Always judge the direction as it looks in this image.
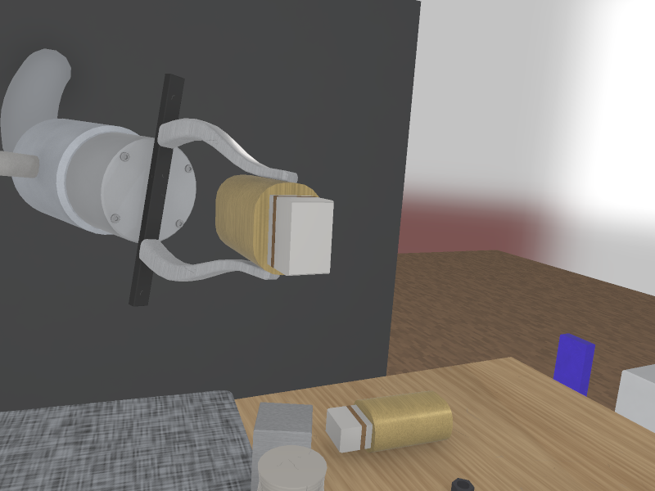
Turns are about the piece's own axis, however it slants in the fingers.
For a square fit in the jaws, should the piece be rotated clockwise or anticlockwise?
Clockwise
